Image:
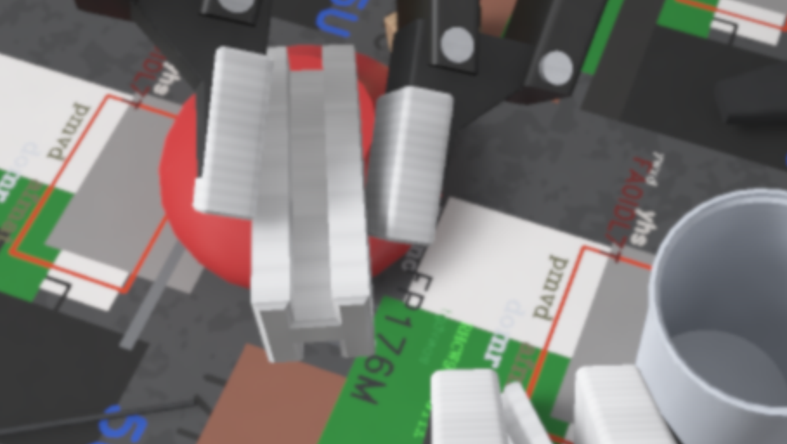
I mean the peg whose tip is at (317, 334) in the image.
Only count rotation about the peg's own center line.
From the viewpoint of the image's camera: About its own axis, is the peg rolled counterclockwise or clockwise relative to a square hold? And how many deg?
18.0 degrees counterclockwise
